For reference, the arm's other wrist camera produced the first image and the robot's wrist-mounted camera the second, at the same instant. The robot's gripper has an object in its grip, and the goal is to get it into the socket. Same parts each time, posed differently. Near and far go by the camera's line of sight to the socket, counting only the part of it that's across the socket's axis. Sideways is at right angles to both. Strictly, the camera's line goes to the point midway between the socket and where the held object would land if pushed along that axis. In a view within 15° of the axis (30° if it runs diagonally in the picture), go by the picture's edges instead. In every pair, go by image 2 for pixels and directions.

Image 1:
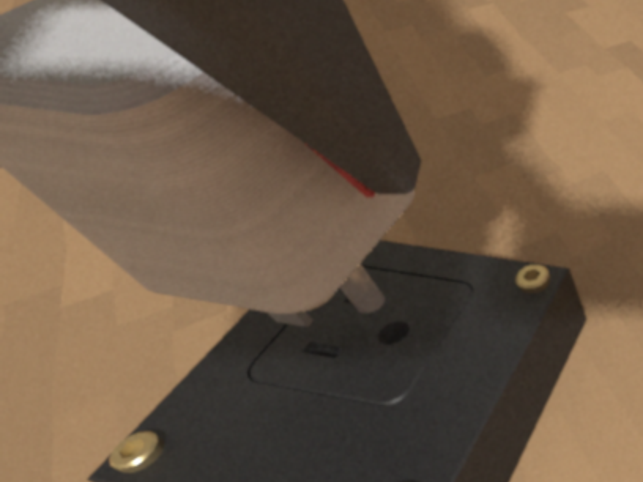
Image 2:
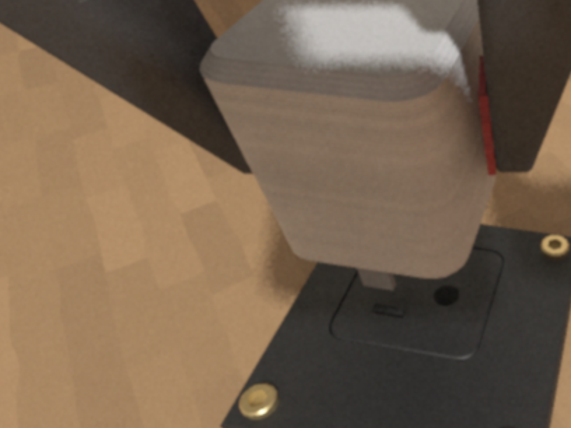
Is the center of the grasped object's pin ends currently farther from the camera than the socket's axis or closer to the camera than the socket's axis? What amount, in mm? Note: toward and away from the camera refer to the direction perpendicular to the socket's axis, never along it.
0 mm
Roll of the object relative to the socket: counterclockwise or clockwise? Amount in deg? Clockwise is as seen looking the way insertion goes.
0°

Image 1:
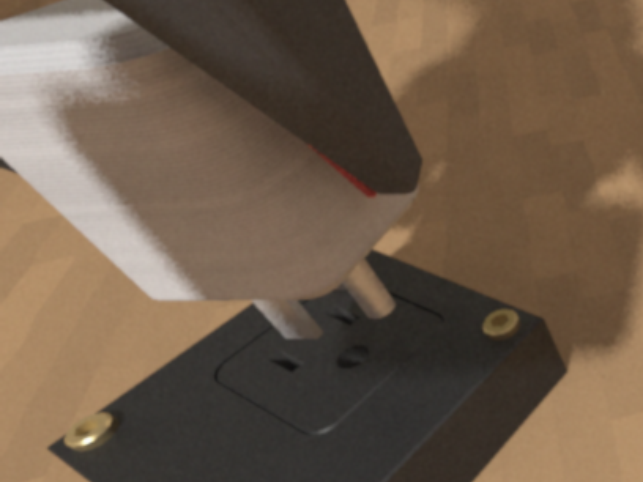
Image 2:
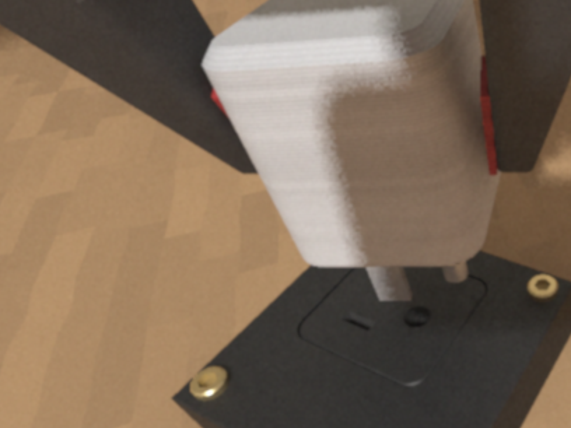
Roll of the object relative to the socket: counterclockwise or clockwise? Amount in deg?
counterclockwise, 22°
